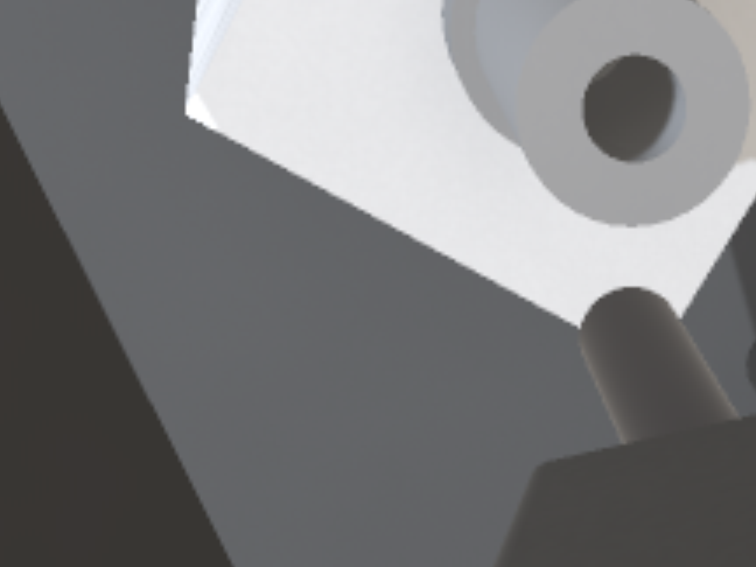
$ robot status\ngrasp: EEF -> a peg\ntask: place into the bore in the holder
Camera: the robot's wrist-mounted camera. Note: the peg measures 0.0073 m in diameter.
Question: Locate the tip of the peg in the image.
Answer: [630, 336]
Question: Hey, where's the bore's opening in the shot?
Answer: [634, 109]
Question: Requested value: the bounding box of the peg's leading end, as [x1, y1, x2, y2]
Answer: [579, 287, 680, 384]
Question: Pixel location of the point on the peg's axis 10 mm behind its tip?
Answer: [657, 387]
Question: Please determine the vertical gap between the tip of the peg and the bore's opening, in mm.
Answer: 7.9
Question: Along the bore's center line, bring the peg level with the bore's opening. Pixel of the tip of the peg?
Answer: [611, 300]
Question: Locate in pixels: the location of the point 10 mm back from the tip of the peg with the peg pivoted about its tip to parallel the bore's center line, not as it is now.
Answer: [657, 387]
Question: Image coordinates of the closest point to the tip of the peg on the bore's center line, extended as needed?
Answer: [656, 137]
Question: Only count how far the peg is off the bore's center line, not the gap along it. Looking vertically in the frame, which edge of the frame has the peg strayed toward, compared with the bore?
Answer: The bottom edge
